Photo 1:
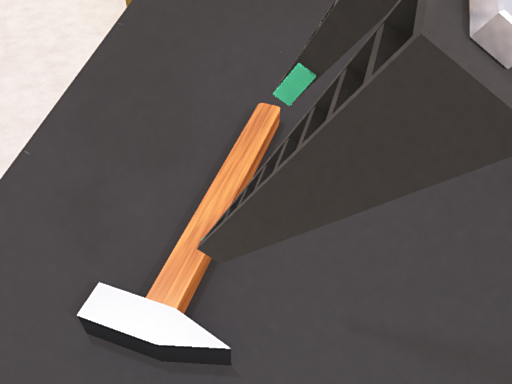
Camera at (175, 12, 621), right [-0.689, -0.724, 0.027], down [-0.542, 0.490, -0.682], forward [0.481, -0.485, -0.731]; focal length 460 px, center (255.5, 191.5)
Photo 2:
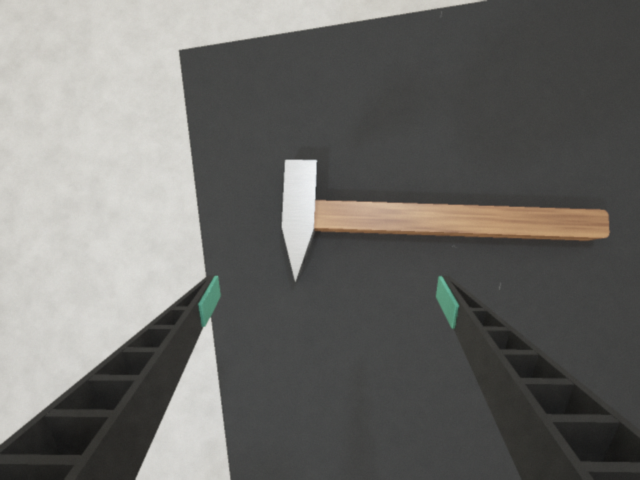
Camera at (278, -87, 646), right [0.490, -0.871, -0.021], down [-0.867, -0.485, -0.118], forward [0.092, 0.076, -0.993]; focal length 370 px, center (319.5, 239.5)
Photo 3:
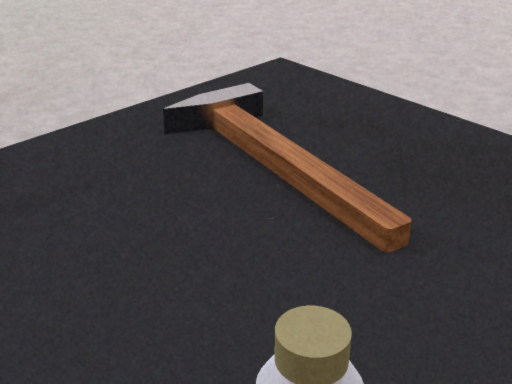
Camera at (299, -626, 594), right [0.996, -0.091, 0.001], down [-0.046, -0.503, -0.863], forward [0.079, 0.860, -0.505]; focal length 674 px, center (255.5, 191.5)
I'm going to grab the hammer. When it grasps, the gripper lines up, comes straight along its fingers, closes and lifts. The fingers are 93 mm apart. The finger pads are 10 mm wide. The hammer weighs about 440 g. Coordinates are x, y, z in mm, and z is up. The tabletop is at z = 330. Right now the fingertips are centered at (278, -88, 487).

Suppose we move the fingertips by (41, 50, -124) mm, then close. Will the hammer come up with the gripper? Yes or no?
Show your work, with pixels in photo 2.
Open fingertips: (238, 207) and (356, 206)
Their height above the table: 33 mm
Way in: clear.
Between the pads: nothing. They close 6 mm short of it.
Answer: No
